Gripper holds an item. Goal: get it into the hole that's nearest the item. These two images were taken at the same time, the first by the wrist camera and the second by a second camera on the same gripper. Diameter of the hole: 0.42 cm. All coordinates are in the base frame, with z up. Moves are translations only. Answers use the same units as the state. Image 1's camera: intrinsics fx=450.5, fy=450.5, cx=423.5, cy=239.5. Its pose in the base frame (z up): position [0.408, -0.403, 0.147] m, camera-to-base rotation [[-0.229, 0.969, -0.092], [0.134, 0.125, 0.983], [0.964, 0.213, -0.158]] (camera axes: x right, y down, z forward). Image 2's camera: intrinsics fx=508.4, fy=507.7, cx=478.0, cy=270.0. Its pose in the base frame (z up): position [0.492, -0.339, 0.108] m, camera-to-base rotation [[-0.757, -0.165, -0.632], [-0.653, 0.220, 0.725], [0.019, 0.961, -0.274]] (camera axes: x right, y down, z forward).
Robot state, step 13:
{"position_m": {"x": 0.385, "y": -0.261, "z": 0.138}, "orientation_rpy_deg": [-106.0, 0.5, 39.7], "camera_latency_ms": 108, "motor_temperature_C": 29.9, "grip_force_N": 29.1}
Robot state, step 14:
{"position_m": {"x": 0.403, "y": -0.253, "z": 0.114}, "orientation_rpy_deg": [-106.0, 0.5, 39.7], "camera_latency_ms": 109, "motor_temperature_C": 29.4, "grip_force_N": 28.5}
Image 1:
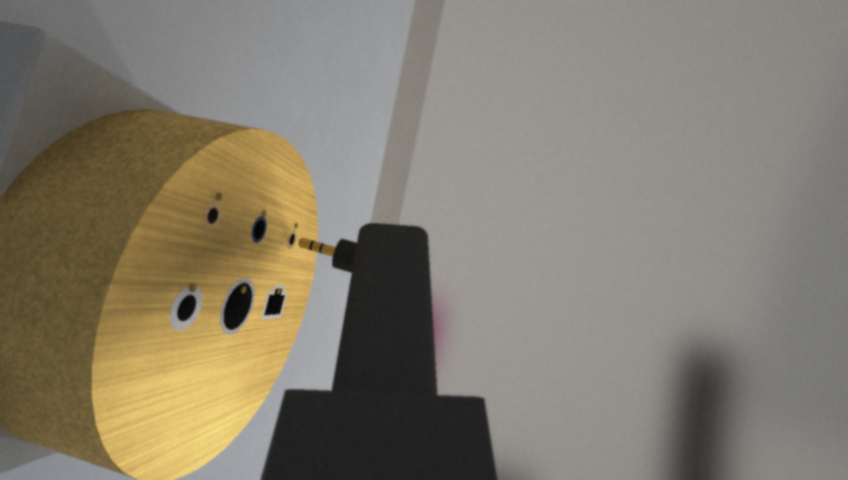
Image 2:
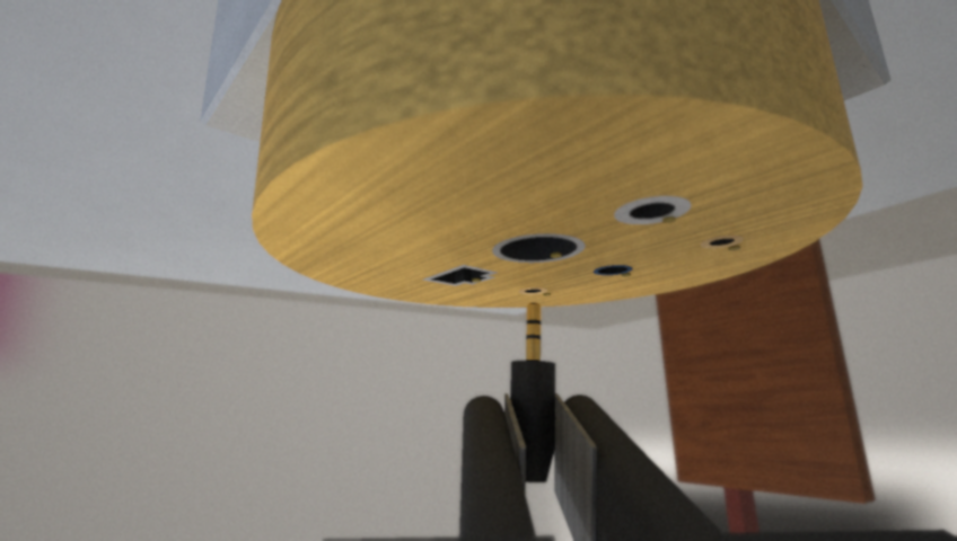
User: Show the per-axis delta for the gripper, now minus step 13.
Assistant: {"x": 0.018, "y": 0.008, "z": -0.024}
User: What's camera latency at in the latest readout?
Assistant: 109 ms
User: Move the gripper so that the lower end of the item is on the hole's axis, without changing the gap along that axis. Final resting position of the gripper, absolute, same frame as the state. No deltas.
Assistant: {"x": 0.403, "y": -0.253, "z": 0.114}
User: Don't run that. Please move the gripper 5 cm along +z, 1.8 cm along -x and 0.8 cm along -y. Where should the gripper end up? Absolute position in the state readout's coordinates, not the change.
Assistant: {"x": 0.385, "y": -0.261, "z": 0.164}
